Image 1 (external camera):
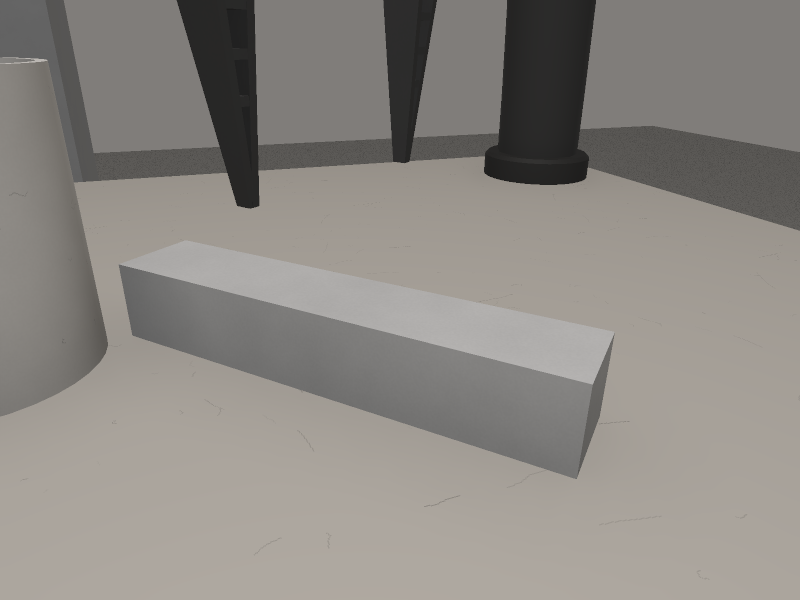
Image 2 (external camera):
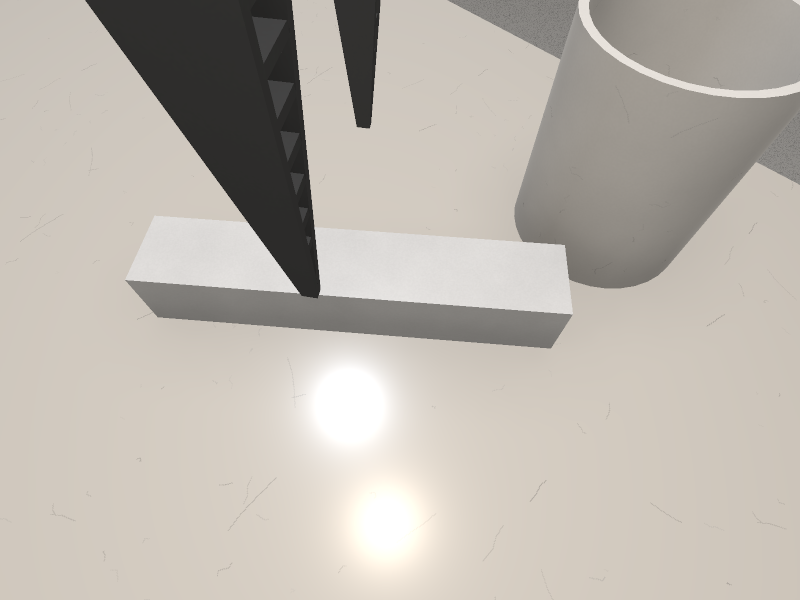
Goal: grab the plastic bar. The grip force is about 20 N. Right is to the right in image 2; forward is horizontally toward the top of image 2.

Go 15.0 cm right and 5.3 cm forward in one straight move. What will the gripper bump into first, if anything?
The mug
